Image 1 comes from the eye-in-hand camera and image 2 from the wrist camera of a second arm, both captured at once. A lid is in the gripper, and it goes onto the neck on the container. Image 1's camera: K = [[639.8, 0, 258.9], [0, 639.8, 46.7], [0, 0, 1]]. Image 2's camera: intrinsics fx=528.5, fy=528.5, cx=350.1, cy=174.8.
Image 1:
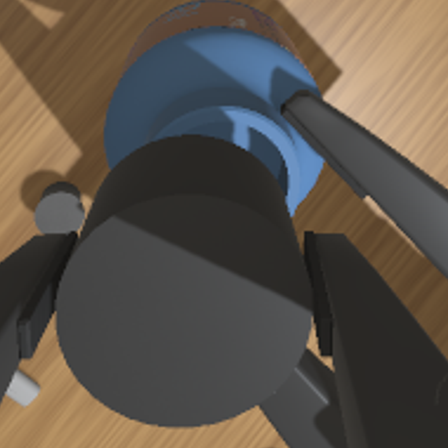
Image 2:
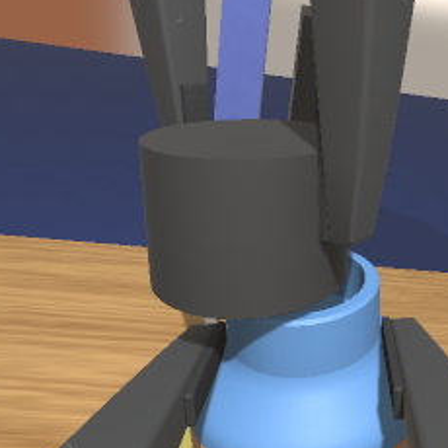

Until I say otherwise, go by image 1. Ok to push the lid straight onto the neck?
No. Swing the lid's tail end 4° away from the camera, pivoting on its leading end. Shift the lid 7 mm right and 8 mm toward the camera. Then slide it straight on.
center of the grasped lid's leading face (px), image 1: (190, 230)
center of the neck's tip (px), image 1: (221, 185)
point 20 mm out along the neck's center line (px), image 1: (225, 236)
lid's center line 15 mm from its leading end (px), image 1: (188, 267)
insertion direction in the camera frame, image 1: [-0.09, -0.25, 0.96]
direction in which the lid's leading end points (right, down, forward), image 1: [-0.08, -0.18, 0.98]
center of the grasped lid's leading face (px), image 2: (252, 270)
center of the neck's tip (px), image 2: (301, 277)
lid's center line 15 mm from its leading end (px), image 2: (250, 204)
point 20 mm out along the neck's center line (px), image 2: (297, 193)
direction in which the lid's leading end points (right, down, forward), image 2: [-0.02, 0.96, 0.26]
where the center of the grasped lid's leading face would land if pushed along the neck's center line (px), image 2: (253, 282)
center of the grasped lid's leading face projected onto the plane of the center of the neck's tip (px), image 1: (190, 222)
